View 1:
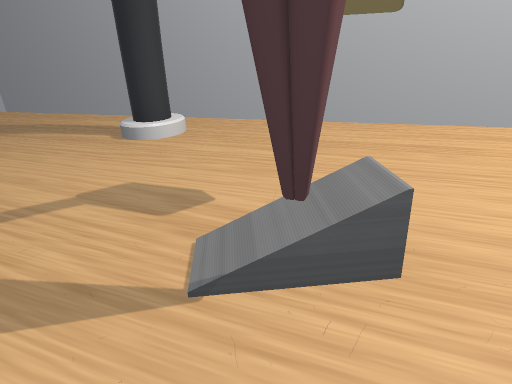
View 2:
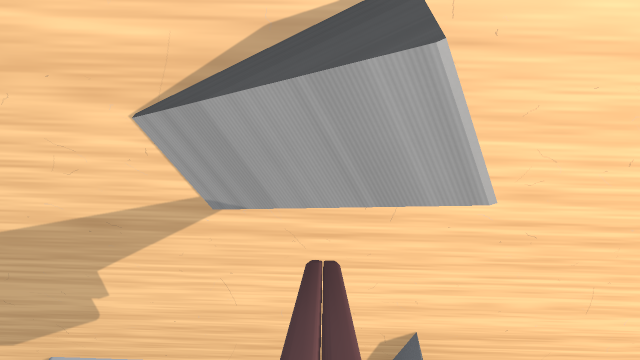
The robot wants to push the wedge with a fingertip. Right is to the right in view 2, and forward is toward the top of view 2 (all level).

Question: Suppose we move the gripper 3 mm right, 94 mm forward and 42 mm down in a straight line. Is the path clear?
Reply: No.
